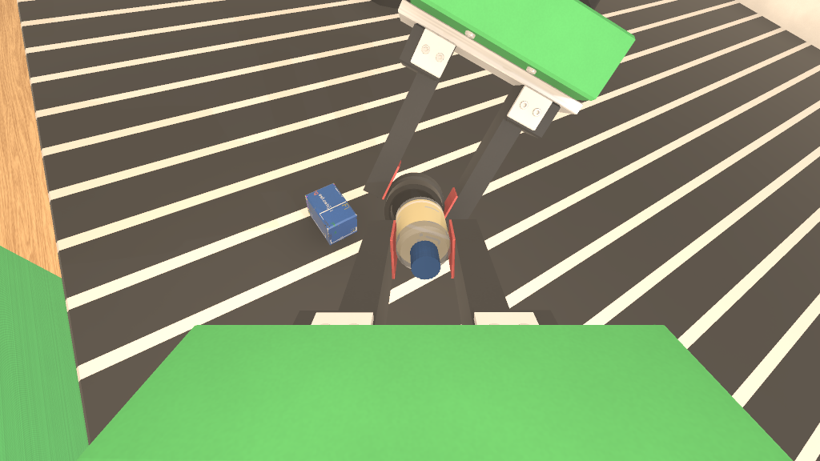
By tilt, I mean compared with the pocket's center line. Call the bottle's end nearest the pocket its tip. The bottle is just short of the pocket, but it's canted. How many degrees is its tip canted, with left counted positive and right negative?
+4.0°
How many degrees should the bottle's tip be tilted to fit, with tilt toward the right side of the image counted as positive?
4.0°
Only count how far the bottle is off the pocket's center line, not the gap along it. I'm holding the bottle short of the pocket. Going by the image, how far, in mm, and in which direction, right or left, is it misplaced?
3.4 mm, right
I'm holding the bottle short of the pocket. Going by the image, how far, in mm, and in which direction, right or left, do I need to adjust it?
3.4 mm, left
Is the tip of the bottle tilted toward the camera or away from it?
toward
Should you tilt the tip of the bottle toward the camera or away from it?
away
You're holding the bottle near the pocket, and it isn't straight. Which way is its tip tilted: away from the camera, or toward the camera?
toward
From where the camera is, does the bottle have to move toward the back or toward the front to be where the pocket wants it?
back
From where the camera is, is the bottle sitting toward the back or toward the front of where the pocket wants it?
front
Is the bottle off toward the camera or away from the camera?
toward the camera
